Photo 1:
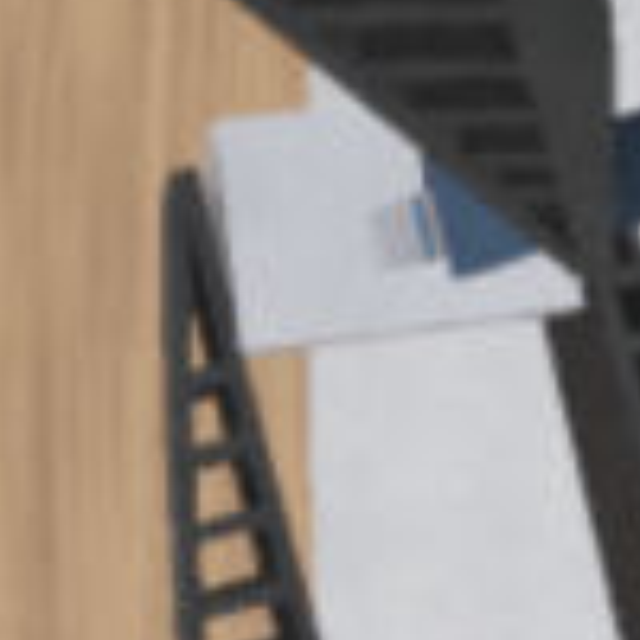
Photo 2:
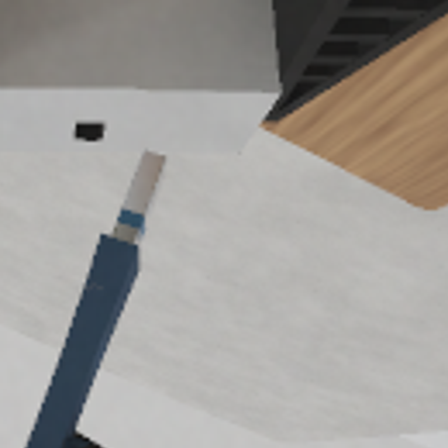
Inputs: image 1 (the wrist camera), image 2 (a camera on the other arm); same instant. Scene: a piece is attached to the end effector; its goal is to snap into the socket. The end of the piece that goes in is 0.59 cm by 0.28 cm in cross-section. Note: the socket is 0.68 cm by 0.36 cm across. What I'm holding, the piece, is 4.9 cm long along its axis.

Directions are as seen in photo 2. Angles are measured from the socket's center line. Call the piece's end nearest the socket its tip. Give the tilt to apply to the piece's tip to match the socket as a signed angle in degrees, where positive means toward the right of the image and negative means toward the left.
-21°

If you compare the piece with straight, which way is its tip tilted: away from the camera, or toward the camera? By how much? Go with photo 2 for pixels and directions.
Away from the camera, 3 degrees

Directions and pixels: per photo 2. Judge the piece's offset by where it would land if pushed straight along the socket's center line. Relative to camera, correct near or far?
Far

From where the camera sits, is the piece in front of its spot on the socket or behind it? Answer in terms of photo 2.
in front

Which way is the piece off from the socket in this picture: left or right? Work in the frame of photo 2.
right

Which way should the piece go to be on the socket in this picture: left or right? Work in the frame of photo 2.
left
